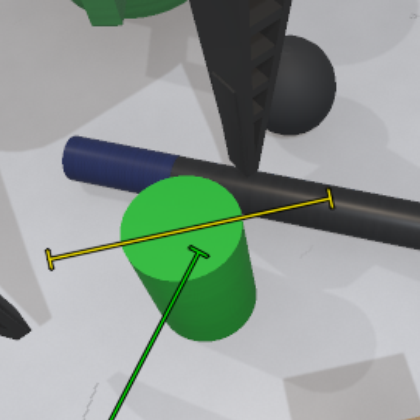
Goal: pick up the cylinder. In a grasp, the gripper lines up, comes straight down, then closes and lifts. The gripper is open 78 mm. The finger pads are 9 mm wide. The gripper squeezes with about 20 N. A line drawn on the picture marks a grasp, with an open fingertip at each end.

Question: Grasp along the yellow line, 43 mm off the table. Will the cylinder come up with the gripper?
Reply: Yes
